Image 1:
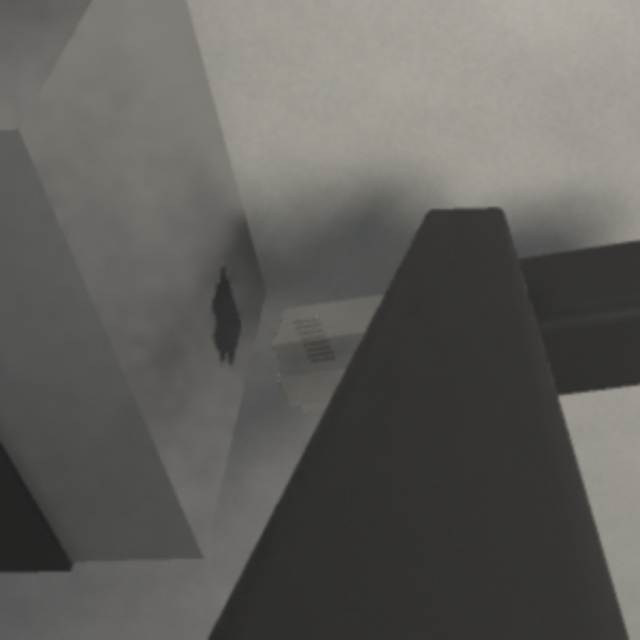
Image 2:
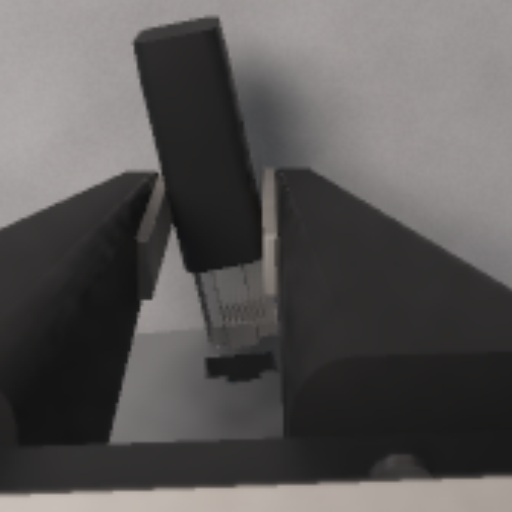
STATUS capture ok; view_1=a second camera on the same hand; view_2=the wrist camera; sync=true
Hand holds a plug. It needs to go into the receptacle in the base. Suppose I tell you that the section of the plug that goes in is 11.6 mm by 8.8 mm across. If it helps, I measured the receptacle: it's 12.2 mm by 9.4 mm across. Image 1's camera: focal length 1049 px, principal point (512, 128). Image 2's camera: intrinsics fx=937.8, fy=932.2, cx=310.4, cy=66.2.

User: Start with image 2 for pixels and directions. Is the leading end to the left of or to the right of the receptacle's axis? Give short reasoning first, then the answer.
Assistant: Leading end at (245, 332), receptacle at (241, 364)
Gap along the axis ≈ 10.0 mm
Pushed straight in, it lands at (246, 386)
Its miss has a component of 4.6 px to the right
Scale that way ≈ 5.67 px/mm
Offset = 4.6 / 5.67 = 0.8 mm
Answer: Right
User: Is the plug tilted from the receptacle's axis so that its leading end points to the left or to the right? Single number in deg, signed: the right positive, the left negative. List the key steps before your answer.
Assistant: Leading end at (245, 332)
50 mm back along its center line: (182, 52)
If it were straight, that would be at (239, 44)
The difference has a component of 57.1 px to the left
At about 6.27 px/mm, that's 57.1 / 6.27 = 9.1 mm
Its tail end leans asin(9.1 / 50) = 10° that way, so its leading end points to the right
Answer: 10
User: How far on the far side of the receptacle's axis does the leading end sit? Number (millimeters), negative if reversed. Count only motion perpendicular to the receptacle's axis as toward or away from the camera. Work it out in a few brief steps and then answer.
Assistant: Image 2: leading end at (245, 332), receptacle at (241, 364)
Image 1: leading end at (292, 360), receptacle at (227, 316)
Let g be the gap along the axis, d the offset away from image 2's camera, and s the offset to the right in image 2
s ≈ 0.8 mm
In image 2 it looks 5.3 mm out along the axis: 0.88 g + 0.47 d = 5.3
In image 1 it looks 5.8 mm across the axis (down is positive): -0.68 d + 0.74 s = 5.8
Solving: g = 10.1 mm, d = -7.7 mm
Answer: -7.7
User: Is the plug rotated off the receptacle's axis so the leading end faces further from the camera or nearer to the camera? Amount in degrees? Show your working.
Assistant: If it were straight, the plug would be seen about 64° from end-on
It's seen about 62° from end-on
Its tail end leans 64 - 62 = 2° nearer to the camera, so its leading end points further from the camera
Answer: 2° further
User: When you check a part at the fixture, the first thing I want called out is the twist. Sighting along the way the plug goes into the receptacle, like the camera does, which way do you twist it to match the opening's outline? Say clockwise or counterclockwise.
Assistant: counterclockwise
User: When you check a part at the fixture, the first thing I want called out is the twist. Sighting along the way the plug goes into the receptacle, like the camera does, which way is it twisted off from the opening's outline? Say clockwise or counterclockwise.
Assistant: clockwise
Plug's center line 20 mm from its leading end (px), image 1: (443, 339)
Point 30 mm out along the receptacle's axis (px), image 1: (450, 309)
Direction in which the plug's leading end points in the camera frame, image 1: [-0.97, 0.17, 0.15]
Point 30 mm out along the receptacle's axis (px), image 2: (237, 206)
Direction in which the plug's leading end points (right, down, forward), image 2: [0.18, 0.96, 0.22]
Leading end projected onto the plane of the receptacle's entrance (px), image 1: (214, 362)
